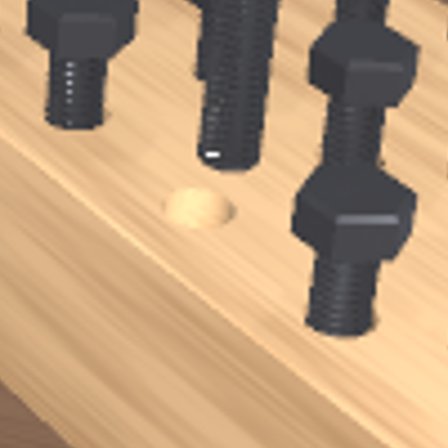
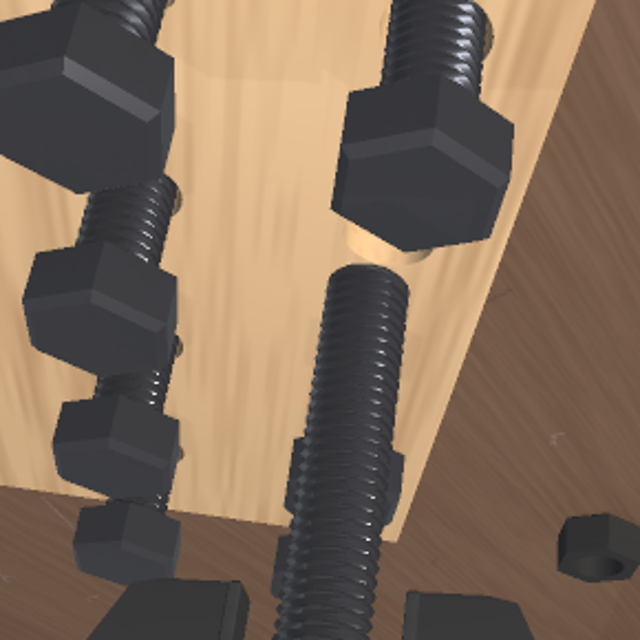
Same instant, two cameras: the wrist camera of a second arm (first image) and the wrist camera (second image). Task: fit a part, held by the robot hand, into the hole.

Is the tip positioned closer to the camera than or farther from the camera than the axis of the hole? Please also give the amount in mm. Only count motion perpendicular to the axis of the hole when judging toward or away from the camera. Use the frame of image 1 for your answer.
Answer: closer, 1.0 mm
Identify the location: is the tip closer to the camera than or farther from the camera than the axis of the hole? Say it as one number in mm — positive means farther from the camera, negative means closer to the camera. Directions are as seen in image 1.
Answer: -1.0
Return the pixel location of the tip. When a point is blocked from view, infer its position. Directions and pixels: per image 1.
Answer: (228, 157)
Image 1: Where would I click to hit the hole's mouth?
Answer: (198, 208)
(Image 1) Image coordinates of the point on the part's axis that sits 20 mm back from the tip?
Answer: (245, 12)
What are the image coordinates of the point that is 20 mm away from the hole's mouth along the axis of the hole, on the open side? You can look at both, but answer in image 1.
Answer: (214, 67)
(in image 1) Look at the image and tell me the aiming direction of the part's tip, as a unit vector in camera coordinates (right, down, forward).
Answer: [-0.16, 0.88, 0.45]
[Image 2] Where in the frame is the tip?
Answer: (368, 286)
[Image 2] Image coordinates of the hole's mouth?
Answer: (389, 237)
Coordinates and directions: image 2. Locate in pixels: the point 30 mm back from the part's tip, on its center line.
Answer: (329, 581)
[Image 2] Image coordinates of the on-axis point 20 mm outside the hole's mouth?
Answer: (368, 409)
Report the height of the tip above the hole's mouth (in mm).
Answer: 8.3 mm
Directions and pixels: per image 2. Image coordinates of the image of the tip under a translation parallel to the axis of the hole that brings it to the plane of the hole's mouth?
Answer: (377, 217)
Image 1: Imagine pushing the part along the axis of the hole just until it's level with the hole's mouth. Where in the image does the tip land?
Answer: (221, 215)
